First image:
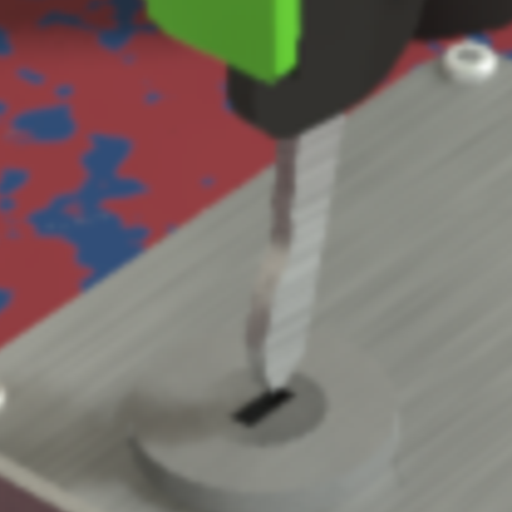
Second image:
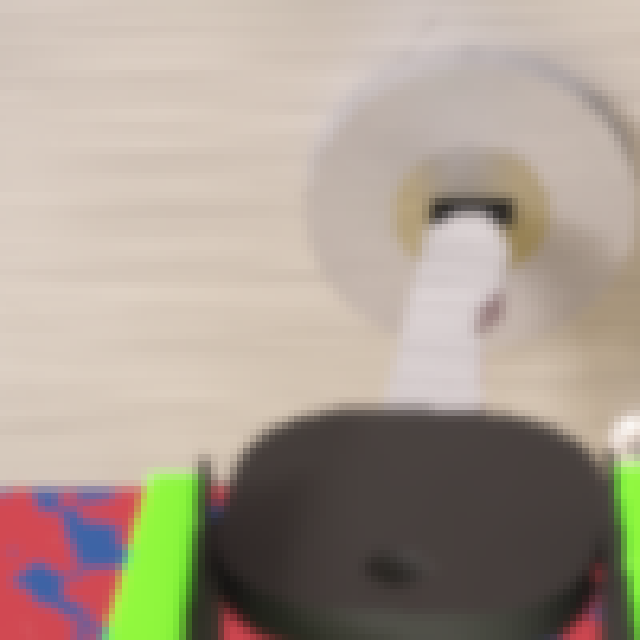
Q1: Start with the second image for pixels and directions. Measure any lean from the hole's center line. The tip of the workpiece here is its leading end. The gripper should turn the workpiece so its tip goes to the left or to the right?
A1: So the tip goes to the left.

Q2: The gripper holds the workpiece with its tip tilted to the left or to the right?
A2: The tip is tilted to the right.

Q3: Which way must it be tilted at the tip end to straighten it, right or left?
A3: left

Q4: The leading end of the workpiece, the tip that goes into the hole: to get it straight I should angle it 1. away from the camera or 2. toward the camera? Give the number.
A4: 2
